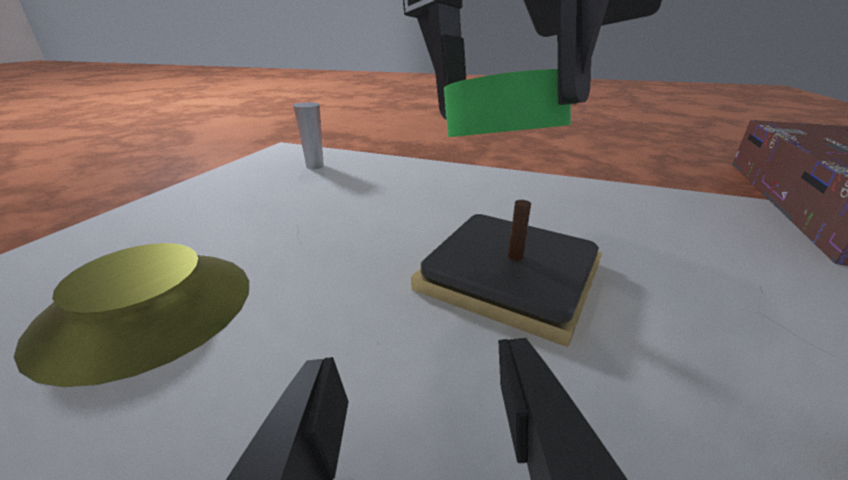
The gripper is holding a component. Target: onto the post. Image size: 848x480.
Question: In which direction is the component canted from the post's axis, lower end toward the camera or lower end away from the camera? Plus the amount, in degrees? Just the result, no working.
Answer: toward, 13.4 degrees
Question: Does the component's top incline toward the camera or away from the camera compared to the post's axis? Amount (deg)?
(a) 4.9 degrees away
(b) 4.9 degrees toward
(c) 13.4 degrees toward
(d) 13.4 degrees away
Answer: d
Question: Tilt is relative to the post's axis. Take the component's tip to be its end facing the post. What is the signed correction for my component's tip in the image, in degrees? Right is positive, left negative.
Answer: -9.1°
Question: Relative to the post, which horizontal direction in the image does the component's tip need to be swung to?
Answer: Left
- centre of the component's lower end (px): (507, 131)
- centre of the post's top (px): (523, 202)
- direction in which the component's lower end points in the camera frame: [0.10, 0.96, 0.25]
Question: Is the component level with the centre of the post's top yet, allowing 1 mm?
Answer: no
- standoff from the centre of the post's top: 27 mm
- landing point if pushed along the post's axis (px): (499, 202)
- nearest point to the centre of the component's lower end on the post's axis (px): (533, 132)
